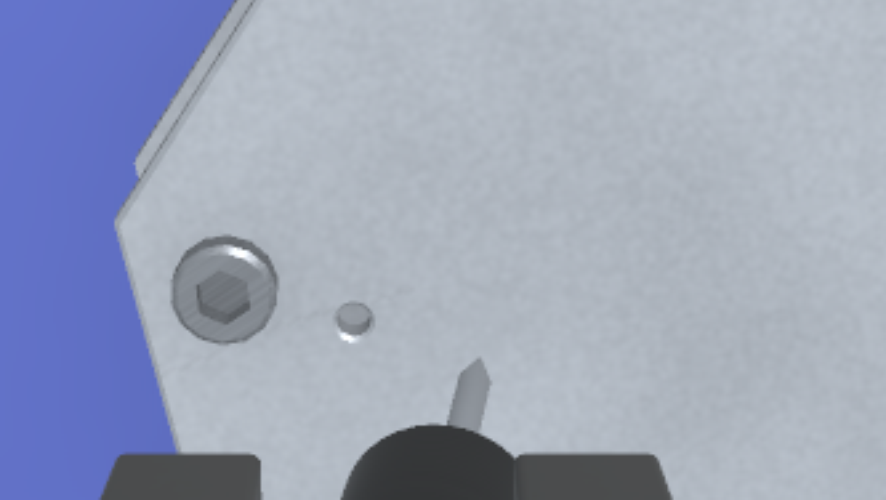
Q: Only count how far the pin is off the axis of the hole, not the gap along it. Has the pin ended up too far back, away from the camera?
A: No
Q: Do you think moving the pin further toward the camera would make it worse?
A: Yes
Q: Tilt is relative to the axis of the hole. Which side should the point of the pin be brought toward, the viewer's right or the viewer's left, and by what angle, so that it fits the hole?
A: The viewer's left, 8°
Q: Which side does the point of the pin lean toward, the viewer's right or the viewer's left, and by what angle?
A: The viewer's right, 8°
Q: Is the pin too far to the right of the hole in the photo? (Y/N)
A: Y
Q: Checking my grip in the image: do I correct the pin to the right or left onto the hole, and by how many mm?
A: Left, 8.0 mm
